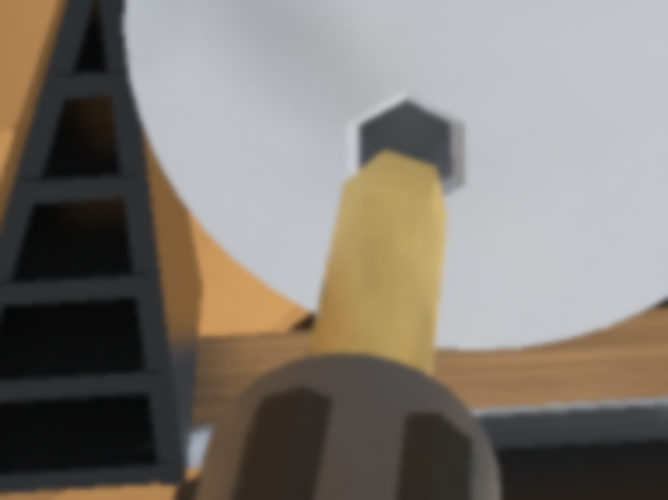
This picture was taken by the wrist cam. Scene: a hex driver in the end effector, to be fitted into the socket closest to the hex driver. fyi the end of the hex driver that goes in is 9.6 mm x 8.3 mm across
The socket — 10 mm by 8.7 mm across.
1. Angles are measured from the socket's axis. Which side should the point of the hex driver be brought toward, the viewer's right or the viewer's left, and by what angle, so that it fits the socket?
The viewer's left, 4.0°
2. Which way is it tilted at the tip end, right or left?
right
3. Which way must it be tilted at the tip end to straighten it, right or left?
left
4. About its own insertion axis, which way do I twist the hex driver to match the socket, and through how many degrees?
Clockwise, through 11.6 degrees.
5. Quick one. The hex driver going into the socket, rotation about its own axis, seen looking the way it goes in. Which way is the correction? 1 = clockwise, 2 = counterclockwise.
1
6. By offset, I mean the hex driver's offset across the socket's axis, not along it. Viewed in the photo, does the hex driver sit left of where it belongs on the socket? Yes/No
Yes
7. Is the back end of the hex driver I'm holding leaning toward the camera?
Yes.
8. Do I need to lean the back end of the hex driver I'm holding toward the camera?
No.
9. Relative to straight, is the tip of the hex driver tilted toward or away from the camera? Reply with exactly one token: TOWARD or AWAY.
AWAY
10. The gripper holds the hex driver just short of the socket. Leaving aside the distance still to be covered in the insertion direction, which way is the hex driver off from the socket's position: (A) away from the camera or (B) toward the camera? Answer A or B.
A
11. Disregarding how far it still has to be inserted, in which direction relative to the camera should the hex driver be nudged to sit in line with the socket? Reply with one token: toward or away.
toward
